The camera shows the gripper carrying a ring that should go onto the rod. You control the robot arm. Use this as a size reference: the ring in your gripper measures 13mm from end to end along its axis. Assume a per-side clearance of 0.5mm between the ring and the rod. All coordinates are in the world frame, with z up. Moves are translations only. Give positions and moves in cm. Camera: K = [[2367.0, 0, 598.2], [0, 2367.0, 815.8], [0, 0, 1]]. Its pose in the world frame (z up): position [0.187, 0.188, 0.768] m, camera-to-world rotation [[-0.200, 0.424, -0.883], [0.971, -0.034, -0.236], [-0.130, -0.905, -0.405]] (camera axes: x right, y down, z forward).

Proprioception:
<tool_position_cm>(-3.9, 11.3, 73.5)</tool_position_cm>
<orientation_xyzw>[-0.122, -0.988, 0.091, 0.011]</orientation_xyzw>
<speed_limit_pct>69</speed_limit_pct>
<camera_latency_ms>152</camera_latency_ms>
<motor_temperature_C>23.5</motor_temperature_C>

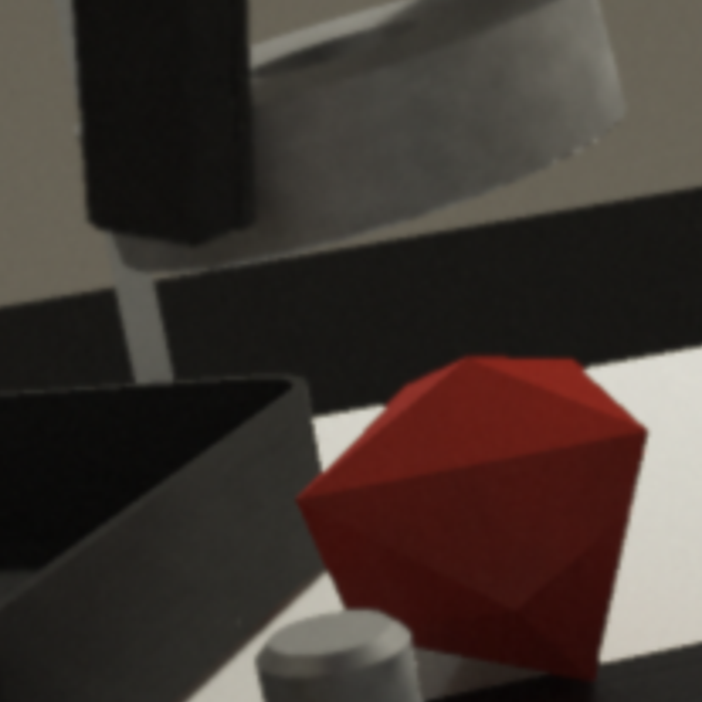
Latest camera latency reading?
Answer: 152 ms
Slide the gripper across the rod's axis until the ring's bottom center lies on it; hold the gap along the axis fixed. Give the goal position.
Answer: (-3.9, 10.0, 73.5)
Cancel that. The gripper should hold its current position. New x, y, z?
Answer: (-3.9, 11.3, 73.5)
